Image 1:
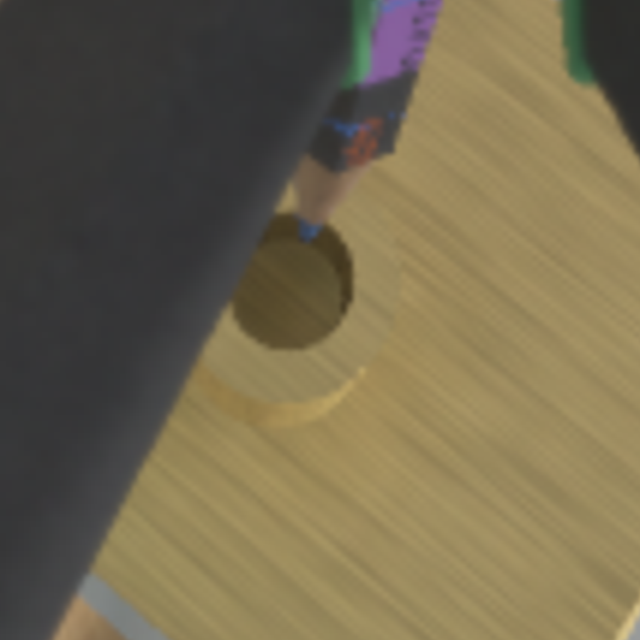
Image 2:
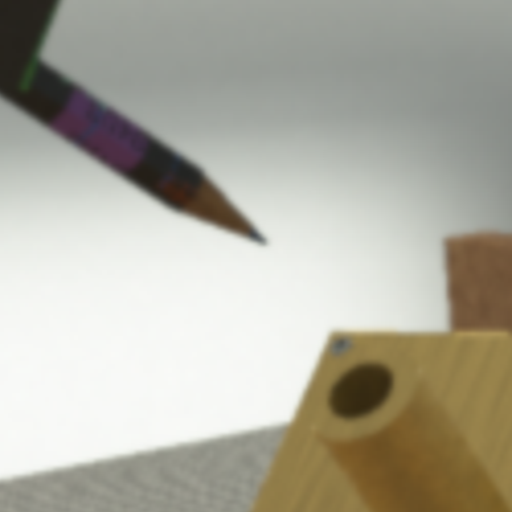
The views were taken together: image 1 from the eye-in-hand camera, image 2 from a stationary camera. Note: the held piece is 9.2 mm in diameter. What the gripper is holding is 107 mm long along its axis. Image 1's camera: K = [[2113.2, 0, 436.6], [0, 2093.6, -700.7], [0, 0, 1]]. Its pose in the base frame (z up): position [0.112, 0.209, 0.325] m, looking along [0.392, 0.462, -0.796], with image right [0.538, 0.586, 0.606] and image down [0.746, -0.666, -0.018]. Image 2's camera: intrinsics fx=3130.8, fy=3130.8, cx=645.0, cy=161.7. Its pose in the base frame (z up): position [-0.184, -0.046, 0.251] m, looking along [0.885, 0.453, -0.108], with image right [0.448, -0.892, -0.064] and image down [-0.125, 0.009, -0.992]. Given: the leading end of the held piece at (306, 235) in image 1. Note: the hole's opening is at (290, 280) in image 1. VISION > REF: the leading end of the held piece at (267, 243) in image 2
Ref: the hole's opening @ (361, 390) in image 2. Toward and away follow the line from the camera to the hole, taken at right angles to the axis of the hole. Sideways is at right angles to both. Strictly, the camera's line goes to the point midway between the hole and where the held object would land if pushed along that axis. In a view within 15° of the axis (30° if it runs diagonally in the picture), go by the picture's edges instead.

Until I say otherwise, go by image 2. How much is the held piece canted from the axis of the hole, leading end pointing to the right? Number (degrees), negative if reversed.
+19
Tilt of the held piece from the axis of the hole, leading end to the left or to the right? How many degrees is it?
19° right
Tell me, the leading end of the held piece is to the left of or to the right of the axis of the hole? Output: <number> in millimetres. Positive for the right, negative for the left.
+1
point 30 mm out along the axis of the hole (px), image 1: (302, 238)
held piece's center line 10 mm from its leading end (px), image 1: (325, 167)
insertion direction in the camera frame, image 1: [-0.09, 0.51, 0.85]
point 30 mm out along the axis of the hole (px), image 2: (283, 276)
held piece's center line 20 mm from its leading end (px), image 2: (171, 179)
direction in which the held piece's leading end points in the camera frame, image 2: [0.67, 0.51, 0.54]
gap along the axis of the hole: 38 mm
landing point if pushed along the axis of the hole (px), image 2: (364, 388)
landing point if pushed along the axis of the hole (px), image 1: (290, 287)
